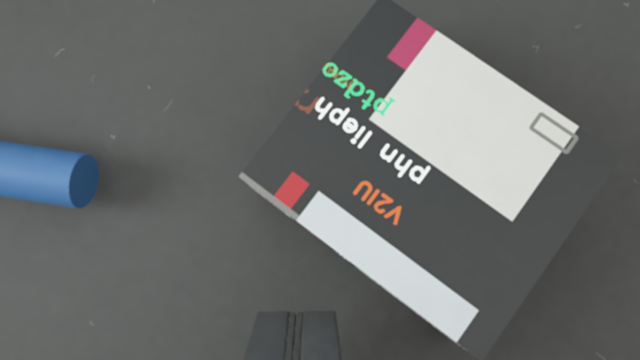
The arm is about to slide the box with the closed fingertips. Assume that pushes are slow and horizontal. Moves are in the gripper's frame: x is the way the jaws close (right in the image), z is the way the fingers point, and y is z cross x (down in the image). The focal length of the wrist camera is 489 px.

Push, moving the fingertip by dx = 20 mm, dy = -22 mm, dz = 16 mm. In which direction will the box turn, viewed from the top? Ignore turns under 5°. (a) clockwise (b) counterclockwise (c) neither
c

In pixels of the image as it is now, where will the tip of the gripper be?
(373, 233)

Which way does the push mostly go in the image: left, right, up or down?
up

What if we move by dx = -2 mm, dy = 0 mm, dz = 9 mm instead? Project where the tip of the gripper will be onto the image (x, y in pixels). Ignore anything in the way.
(292, 315)
